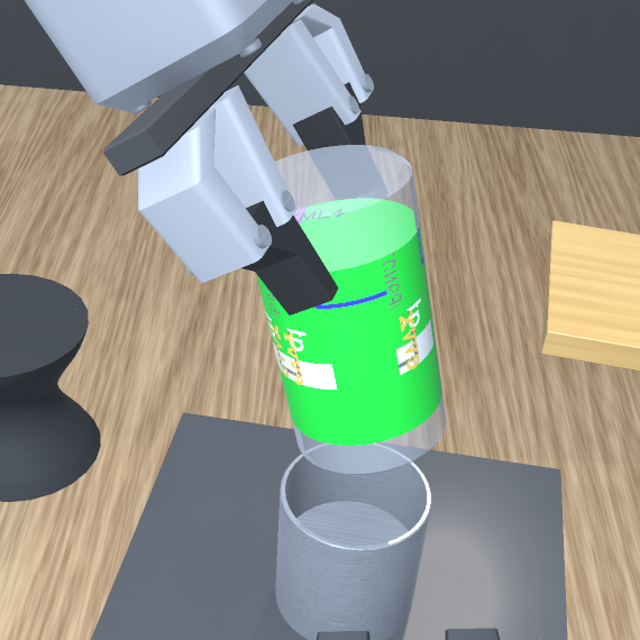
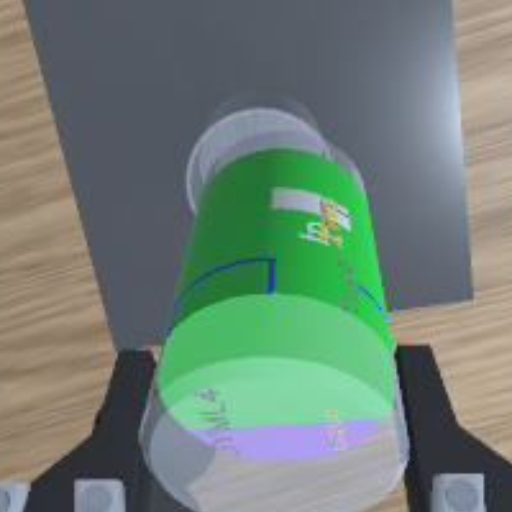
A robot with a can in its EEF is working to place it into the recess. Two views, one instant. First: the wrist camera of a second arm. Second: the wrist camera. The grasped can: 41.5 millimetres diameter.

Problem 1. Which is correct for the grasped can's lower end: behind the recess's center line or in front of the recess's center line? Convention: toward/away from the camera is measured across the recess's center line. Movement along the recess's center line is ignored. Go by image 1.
in front
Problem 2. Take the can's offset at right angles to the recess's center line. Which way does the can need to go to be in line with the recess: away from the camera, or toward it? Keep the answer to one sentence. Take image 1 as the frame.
It needs to go away from the camera.
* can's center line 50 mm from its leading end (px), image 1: (341, 271)
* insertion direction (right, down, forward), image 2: [0.01, -0.29, 0.96]
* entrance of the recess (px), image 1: (356, 491)
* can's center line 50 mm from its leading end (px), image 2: (277, 342)
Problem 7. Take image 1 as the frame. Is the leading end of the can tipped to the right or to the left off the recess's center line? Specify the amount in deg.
right, 14.5 degrees
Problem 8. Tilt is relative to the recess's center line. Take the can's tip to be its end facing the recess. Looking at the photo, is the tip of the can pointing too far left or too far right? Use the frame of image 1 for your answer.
It's pointing too far right.
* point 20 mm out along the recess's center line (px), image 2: (260, 202)
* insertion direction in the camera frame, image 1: [-0.10, 0.75, 0.65]
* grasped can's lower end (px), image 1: (372, 432)
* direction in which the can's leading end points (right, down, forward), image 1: [0.15, 0.82, 0.55]
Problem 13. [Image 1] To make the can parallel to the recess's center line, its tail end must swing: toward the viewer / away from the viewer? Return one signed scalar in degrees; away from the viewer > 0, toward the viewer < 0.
-6.0
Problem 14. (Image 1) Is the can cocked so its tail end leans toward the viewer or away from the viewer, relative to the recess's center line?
away
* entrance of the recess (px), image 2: (260, 183)
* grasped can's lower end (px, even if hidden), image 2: (283, 200)
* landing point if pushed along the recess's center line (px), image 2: (280, 172)
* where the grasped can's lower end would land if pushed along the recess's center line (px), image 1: (362, 507)
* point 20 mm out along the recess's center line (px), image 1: (362, 443)
